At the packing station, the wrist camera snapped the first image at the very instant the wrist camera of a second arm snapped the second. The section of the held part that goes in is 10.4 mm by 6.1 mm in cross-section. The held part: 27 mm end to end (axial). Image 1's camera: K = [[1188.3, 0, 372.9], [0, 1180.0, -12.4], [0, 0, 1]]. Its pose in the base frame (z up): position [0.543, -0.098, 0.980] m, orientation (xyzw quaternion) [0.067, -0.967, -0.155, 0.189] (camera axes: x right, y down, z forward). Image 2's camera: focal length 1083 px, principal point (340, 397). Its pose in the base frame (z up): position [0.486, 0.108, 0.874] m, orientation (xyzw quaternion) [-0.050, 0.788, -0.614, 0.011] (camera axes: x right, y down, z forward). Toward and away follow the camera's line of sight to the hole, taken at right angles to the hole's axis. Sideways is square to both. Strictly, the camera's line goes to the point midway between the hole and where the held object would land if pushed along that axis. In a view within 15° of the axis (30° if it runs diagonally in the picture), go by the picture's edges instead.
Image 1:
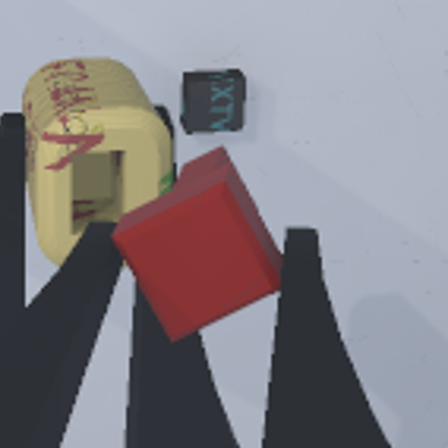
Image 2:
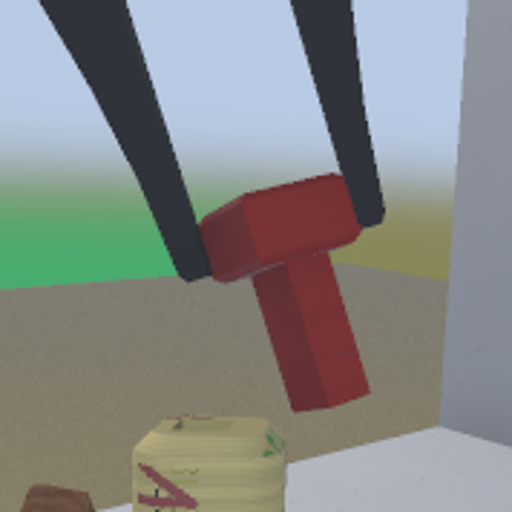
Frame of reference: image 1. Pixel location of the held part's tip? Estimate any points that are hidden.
(221, 186)
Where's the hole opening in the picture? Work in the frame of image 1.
(98, 192)
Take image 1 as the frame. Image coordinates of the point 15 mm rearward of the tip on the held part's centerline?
(209, 226)
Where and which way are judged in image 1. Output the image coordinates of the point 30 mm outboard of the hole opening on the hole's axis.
(132, 285)
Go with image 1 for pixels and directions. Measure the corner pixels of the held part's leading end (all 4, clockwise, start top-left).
(183, 163), (223, 144), (258, 209), (219, 228)
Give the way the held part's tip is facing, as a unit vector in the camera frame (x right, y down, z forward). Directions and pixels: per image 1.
[-0.03, -0.16, 0.99]
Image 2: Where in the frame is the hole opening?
(203, 424)
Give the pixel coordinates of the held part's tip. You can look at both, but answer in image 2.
(331, 403)
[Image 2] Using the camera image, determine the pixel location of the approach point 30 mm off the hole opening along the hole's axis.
(206, 184)
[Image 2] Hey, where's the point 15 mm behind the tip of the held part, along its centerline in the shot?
(296, 290)
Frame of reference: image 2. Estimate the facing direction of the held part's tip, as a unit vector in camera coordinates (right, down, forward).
[0.29, 0.95, 0.09]
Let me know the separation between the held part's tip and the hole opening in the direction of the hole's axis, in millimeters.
3.0
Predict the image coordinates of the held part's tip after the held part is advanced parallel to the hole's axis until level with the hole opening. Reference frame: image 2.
(330, 426)
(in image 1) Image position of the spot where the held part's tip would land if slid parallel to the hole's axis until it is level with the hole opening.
(216, 179)
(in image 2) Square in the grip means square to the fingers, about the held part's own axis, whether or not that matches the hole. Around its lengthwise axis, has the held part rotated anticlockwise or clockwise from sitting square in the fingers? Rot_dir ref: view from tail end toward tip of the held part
anticlockwise
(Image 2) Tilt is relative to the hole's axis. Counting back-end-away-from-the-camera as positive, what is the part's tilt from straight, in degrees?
2 degrees
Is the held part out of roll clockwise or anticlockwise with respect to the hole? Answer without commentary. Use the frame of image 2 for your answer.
anticlockwise
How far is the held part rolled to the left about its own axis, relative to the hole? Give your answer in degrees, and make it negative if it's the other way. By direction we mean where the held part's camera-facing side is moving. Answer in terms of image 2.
-29
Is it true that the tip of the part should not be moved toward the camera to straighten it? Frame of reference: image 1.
No
